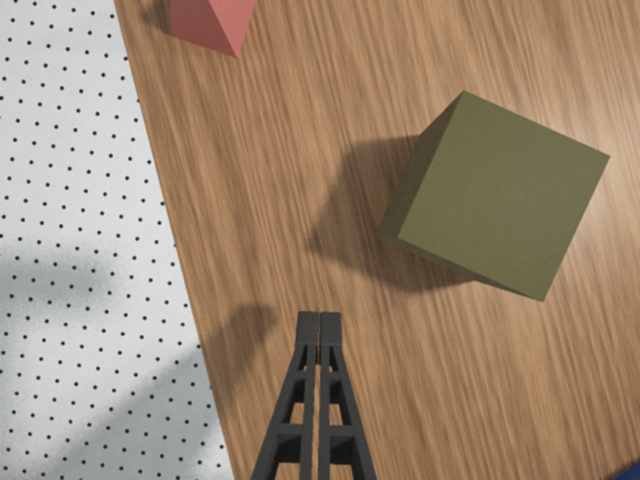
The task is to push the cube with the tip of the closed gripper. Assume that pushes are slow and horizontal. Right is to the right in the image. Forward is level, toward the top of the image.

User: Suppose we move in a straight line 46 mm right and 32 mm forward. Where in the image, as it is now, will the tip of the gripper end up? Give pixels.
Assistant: [444, 235]

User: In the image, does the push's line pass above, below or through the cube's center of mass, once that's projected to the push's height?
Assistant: Through it

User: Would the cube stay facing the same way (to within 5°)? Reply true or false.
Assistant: true
